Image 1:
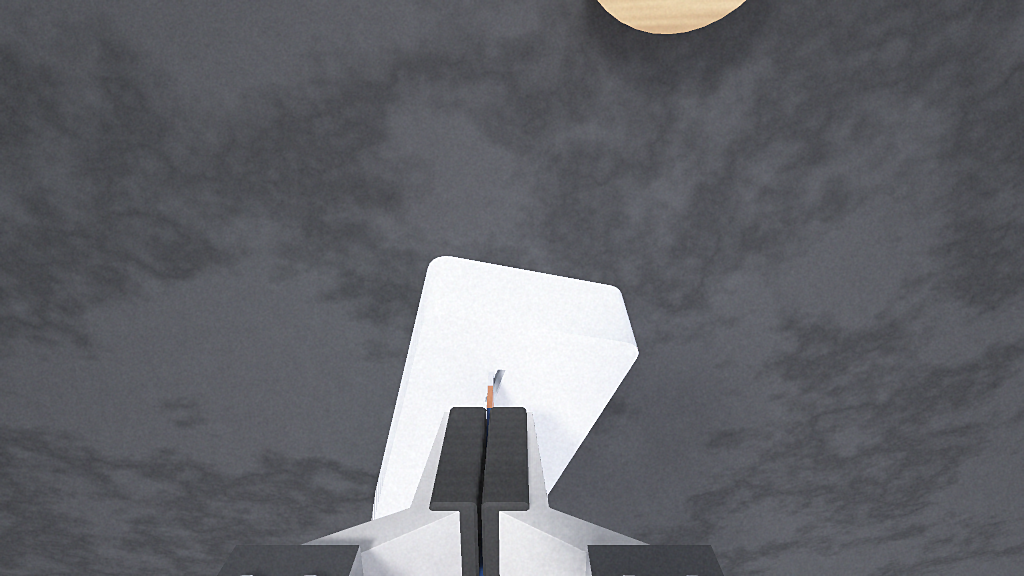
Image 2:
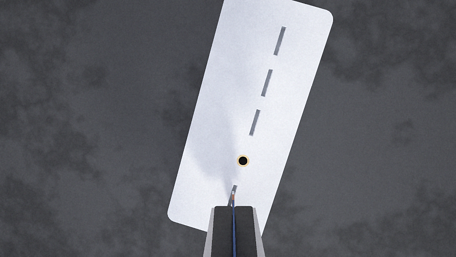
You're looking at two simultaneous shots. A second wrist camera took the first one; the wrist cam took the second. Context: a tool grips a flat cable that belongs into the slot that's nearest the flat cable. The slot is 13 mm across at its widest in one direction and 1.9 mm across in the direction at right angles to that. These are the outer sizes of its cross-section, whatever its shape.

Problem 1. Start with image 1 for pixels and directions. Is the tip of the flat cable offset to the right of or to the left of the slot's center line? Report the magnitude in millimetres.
left, 0.7 mm
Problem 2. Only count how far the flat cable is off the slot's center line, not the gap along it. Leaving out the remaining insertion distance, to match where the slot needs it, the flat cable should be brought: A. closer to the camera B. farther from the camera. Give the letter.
B
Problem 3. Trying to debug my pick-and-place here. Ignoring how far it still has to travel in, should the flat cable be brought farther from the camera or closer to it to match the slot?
Farther
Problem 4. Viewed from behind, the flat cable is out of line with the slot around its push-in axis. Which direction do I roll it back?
Clockwise
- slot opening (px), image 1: [494, 387]
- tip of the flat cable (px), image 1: [491, 388]
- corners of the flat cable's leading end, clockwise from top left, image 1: [488, 371], [493, 371], [495, 404], [490, 404]
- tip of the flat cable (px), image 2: [233, 202]
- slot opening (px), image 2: [231, 197]
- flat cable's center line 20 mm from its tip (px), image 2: [233, 224]
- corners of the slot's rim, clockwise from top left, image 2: [233, 184], [237, 185], [230, 209], [226, 208]
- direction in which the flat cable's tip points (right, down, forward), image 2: [0.00, -0.14, 0.99]
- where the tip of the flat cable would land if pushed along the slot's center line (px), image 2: [233, 201]
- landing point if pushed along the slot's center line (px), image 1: [491, 382]
